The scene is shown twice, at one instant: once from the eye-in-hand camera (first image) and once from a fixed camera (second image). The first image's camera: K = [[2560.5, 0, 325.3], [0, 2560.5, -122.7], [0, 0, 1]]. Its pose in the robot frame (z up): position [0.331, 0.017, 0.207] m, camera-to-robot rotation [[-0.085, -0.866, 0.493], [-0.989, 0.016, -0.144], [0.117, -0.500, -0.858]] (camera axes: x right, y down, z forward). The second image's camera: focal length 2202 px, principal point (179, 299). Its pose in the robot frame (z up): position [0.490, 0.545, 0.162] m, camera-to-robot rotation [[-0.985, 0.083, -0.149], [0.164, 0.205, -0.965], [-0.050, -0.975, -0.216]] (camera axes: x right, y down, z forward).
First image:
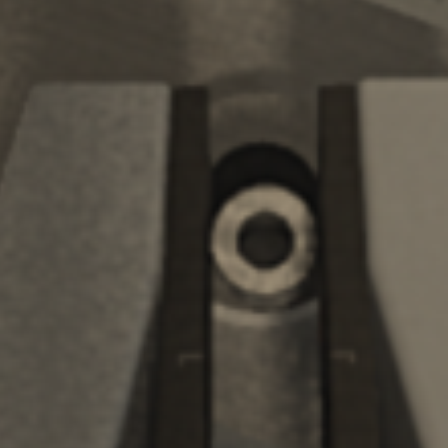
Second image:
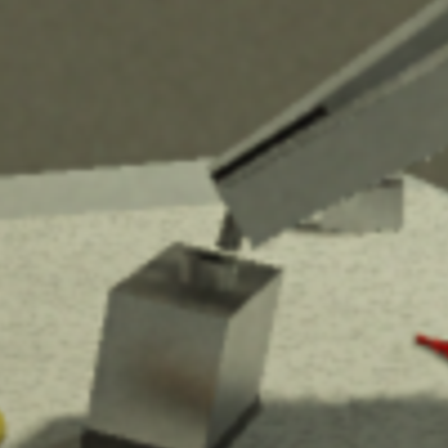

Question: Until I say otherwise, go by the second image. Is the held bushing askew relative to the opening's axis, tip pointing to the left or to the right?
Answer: left
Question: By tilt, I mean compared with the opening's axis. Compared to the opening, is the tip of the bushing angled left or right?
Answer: Left.
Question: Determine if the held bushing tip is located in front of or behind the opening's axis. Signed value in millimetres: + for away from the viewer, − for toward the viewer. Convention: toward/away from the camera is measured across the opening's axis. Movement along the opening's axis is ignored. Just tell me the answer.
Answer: 1
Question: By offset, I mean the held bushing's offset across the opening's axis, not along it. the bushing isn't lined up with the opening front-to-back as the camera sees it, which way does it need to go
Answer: forward, toward the camera
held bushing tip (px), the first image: (265, 256)
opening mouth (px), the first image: (261, 201)
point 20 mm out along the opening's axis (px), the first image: (265, 140)
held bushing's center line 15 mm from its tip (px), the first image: (265, 241)
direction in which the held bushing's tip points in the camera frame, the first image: [-0.02, 0.20, 0.98]
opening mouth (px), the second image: (209, 256)
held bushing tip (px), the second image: (227, 248)
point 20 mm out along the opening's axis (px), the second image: (224, 182)
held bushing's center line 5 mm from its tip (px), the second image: (233, 230)
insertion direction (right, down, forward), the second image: [-0.18, 0.95, 0.27]
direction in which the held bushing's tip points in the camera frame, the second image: [-0.27, 0.92, 0.27]
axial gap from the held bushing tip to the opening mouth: 3 mm
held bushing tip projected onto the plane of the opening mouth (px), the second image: (225, 259)
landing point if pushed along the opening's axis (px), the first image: (265, 263)
